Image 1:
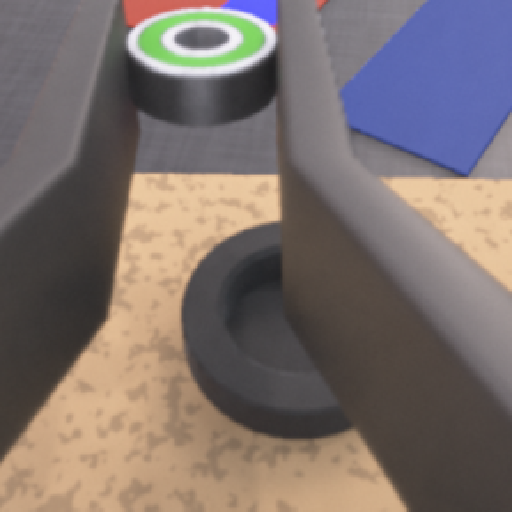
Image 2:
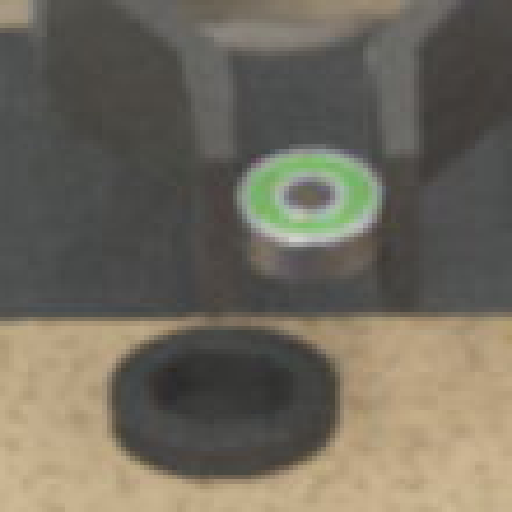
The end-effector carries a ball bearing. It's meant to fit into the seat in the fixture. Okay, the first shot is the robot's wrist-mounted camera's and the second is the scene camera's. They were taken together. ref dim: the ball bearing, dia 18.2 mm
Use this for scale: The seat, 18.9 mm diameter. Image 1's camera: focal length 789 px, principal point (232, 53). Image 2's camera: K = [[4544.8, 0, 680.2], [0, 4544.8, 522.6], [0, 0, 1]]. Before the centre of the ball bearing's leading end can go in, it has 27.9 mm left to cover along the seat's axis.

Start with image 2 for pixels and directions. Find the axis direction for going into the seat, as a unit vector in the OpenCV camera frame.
[-0.03, 0.83, 0.56]
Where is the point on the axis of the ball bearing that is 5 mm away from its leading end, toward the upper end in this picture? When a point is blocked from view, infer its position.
(310, 205)
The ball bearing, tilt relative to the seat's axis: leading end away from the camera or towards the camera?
Away
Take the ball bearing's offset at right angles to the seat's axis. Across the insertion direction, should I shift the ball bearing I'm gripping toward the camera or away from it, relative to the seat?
I should shift it away from the camera.
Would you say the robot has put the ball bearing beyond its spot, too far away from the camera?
No
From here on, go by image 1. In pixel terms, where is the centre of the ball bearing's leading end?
(203, 87)
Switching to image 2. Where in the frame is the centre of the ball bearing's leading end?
(311, 236)
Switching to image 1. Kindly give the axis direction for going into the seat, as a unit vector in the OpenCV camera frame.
[0.03, 0.81, 0.58]
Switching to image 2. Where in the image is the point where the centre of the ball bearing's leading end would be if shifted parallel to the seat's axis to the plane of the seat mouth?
(313, 423)
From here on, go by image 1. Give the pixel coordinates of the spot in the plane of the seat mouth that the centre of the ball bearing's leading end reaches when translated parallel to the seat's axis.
(213, 240)
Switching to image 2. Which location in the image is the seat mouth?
(223, 381)
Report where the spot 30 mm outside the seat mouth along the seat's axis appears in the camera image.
(218, 181)
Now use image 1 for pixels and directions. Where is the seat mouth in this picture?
(294, 304)
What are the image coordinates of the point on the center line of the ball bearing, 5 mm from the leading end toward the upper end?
(202, 51)
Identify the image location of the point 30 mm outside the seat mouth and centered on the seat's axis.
(298, 132)
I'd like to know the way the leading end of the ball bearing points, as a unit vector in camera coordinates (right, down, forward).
[0.01, 0.89, 0.45]
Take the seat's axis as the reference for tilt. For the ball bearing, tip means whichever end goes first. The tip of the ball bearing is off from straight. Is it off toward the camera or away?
toward
